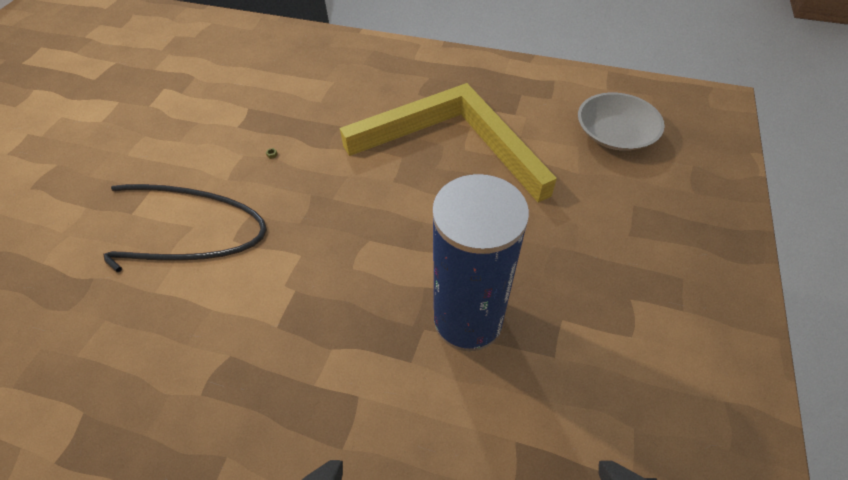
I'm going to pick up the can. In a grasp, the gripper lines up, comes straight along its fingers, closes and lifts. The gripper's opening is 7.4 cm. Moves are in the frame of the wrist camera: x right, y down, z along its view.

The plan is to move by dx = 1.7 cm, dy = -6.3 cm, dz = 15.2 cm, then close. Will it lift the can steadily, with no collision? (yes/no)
yes

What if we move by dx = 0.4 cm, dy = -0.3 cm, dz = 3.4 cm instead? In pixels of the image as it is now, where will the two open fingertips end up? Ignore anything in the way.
[369, 415] and [576, 415]

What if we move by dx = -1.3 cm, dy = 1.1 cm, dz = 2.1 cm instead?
[313, 472] and [536, 472]

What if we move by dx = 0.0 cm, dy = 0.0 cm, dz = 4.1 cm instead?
[360, 416] and [559, 416]

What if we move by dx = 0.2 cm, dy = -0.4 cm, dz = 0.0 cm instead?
[349, 453] and [604, 454]
